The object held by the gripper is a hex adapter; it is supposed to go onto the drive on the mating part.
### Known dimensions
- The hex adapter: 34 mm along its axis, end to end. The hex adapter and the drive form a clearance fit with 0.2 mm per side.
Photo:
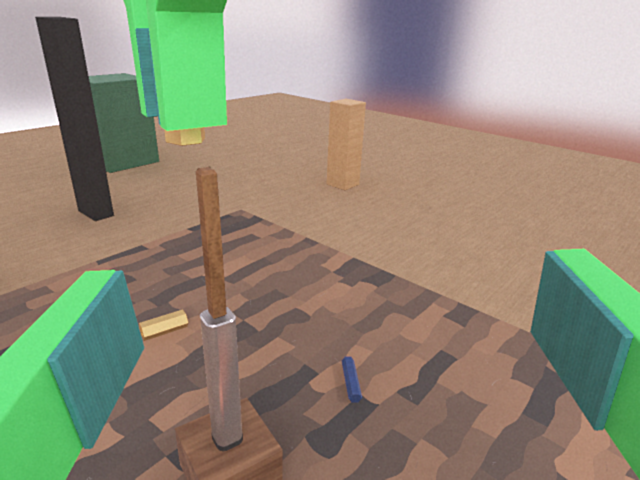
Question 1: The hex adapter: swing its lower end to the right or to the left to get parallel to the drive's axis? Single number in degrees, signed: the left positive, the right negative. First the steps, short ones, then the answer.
Lower end at [186, 140]
10 mm back along its center line: [183, 111]
If it were straight, that would be at [183, 111]
The difference has a component of 0.1 px to the right
At about 3.01 px/mm, that's 0.1 / 3.01 = 0.0 mm
Its top leans asin(0.0 / 10) = 0° that way
Final answer: 0

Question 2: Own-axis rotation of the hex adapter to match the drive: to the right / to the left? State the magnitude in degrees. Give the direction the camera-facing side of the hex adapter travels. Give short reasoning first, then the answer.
Across its lower end, its midline runs from [171, 137] to [200, 143]
Matched to the drive, that would run from [179, 136] to [192, 145]
So it's rolled about 29° to the right
Final answer: Left, 29°

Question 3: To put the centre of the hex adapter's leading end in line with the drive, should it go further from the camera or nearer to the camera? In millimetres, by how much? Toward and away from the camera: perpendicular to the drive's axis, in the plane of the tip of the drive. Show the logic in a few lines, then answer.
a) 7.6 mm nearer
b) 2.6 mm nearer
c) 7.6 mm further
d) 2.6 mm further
Lower end at [186, 140], drive at [206, 168]
Gap along the axis ≈ 11.5 mm
Pushed straight on, it lands at [189, 171]
Its miss has a component of 2.2 px nearer to the camera
Scale that way ≈ 0.86 px/mm
Offset = 2.2 / 0.86 = 2.6 mm
Final answer: d
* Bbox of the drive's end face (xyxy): [196, 165, 215, 171]
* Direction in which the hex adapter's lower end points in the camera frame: [-0.04, 0.88, 0.47]
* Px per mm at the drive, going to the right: 2.7
